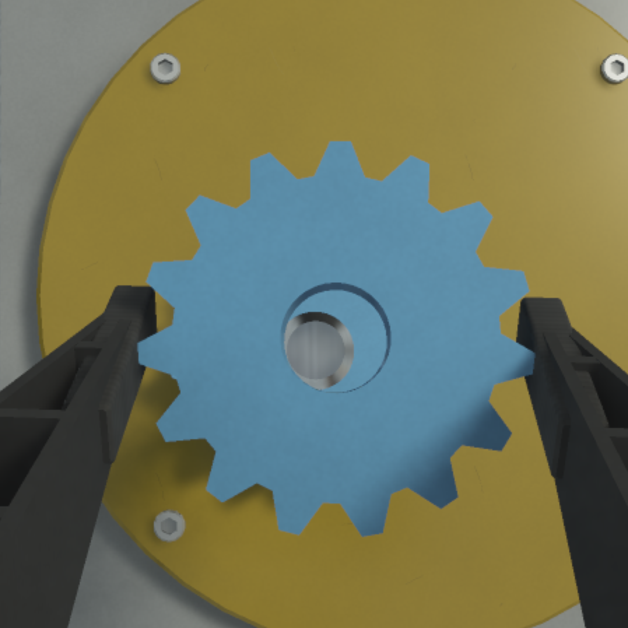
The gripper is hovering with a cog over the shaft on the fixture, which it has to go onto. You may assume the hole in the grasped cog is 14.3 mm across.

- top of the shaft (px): x=315, y=350
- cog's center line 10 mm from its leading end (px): x=335, y=338
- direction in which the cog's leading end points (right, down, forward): [0.03, 0.06, 1.00]
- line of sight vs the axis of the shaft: 5°

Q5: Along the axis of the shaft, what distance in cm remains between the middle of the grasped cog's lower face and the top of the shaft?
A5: Can't tell exactly when looking along the axis: roughly 0.8 to 2.7 cm. A side view would settle it.
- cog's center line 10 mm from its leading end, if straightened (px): x=342, y=336
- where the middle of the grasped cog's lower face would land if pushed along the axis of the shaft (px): x=323, y=349

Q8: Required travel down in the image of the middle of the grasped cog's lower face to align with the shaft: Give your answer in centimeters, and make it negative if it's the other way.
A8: 0.0

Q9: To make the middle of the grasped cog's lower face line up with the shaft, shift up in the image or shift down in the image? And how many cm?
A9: 0.0 cm

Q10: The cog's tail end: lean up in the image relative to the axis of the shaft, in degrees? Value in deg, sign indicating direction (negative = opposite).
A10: -1

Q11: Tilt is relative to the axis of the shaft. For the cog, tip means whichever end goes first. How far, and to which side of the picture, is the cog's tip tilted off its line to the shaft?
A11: 5° to the right

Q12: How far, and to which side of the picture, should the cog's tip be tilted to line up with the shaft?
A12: 5° to the left
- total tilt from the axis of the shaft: 5°
